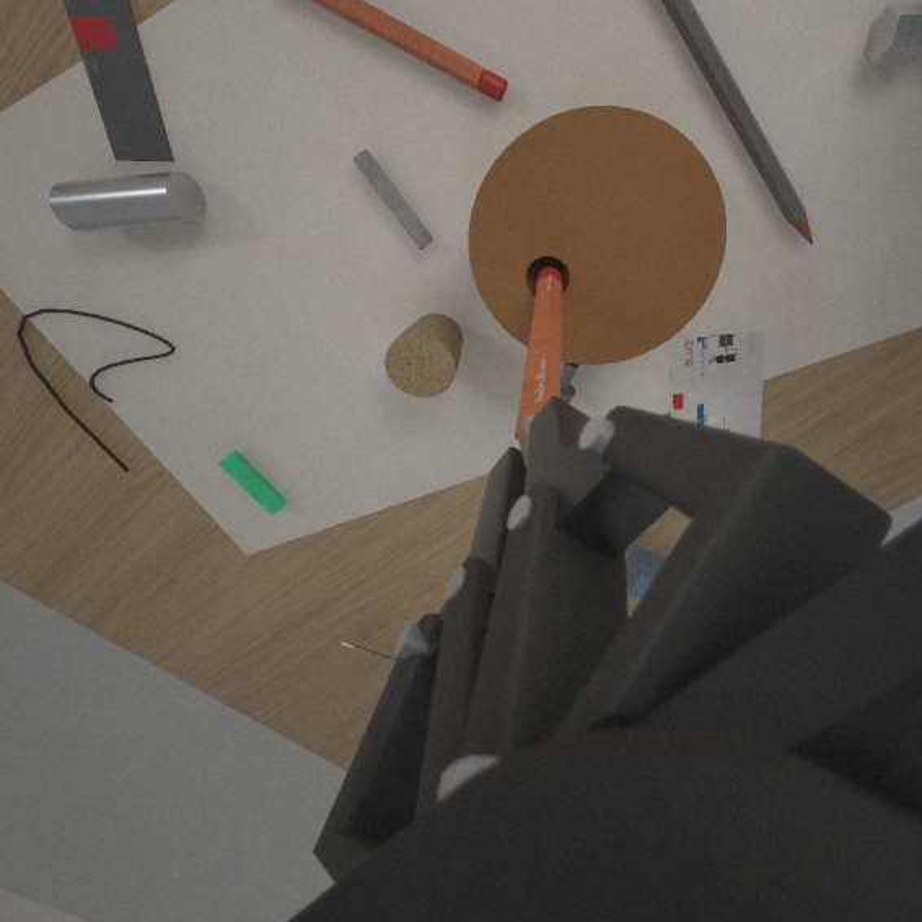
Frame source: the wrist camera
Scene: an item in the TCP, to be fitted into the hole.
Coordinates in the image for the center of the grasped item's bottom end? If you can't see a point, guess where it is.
(549, 278)
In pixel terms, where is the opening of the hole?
(547, 278)
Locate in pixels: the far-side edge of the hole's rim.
(547, 299)
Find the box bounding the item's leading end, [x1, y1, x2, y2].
[539, 269, 559, 287]
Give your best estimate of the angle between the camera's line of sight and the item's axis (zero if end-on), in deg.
17°
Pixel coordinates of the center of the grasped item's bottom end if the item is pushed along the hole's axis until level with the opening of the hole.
(549, 278)
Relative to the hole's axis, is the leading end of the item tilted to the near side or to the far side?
Near side
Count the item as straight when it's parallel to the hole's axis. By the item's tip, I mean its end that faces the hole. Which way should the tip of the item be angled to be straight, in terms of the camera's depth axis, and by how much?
Away from the camera, 2°
